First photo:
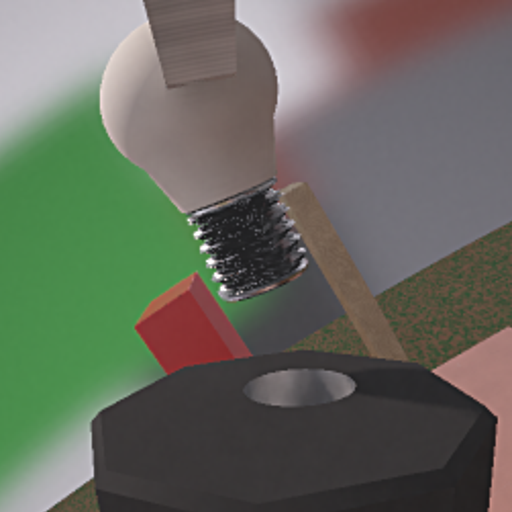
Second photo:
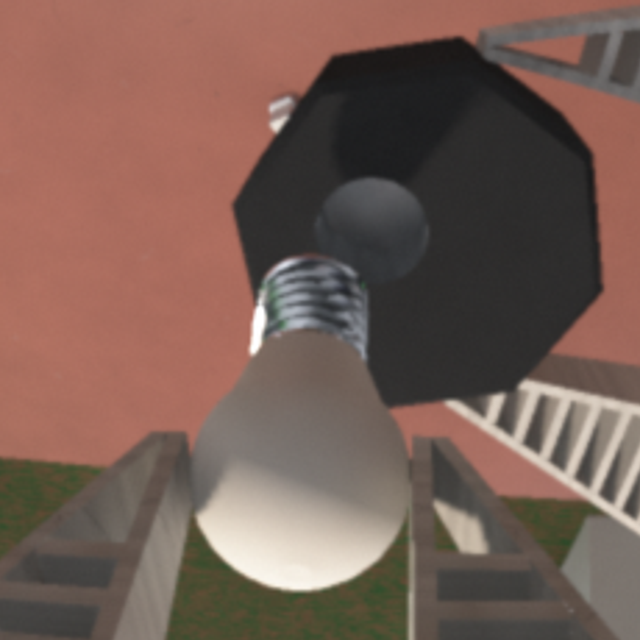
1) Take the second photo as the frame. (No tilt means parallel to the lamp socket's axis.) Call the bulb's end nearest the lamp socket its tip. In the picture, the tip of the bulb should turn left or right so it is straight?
right
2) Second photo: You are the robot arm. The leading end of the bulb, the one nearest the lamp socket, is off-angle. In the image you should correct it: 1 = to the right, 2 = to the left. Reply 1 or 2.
1
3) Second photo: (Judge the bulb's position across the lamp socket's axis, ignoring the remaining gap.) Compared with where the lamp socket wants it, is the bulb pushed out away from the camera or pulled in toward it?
Pushed out
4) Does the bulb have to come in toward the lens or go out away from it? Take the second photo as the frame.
in
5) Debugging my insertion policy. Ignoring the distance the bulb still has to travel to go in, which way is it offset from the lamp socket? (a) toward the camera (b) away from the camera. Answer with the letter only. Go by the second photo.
b
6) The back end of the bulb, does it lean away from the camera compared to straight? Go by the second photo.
Yes
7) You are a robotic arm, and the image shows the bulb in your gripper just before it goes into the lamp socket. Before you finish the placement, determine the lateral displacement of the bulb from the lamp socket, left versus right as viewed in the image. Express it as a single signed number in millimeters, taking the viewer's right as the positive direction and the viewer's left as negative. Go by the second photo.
-5.3 mm
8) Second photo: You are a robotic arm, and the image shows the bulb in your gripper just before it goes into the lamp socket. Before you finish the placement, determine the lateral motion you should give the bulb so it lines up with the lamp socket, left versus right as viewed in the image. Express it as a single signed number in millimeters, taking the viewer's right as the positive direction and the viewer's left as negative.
+5.3 mm
